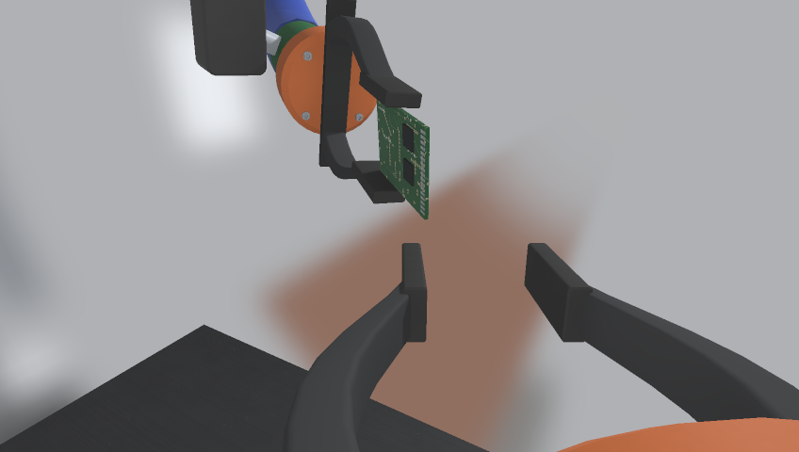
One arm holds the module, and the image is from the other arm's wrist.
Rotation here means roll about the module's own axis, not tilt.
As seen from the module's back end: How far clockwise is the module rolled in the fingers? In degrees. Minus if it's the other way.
9
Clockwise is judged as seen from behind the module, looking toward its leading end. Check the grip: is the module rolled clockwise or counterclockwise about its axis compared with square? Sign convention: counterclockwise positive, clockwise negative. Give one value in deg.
-9
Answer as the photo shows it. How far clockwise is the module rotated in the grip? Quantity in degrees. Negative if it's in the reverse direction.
-9
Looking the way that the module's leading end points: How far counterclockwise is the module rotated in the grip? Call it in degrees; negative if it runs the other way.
-9
